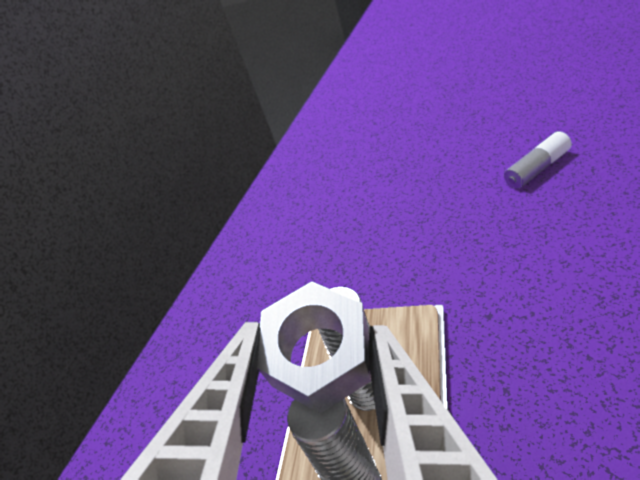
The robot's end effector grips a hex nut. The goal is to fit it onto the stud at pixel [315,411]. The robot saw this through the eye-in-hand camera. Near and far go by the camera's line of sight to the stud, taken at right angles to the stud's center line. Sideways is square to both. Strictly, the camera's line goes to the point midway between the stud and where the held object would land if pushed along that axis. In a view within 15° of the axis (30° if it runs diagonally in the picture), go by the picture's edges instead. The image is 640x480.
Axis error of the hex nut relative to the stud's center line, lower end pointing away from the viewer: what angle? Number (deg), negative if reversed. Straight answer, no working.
+14.3
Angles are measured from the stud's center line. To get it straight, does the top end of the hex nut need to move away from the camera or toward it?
Away
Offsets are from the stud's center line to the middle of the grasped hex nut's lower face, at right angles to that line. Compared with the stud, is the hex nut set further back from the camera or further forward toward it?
Further back
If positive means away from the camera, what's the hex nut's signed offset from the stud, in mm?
+14 mm
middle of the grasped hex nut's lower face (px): (321, 356)
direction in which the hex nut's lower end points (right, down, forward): [0.20, 0.59, 0.78]
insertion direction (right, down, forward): [0.28, 0.74, 0.61]
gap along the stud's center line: 4 mm
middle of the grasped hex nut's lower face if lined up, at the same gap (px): (311, 403)
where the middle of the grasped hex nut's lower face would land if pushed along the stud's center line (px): (324, 364)
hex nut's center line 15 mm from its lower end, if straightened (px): (307, 328)
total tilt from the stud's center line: 14.3 deg
